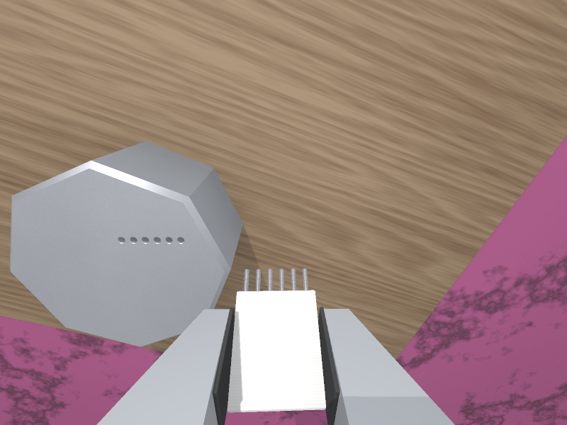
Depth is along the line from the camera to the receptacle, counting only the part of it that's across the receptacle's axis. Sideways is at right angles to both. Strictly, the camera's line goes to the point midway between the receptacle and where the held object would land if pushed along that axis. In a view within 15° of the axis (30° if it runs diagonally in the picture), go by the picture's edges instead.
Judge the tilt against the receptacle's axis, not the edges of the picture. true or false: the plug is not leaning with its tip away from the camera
true

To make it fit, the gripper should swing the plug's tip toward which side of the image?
Right

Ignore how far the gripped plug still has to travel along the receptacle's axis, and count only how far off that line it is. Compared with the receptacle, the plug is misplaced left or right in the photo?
Right
